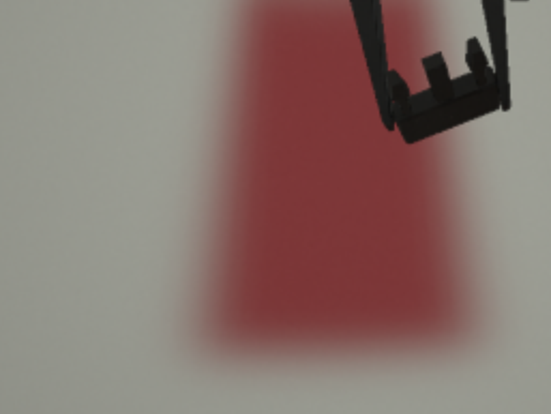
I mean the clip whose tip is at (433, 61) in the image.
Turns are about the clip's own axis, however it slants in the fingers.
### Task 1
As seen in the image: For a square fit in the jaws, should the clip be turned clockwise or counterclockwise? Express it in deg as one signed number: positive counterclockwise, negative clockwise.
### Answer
-12
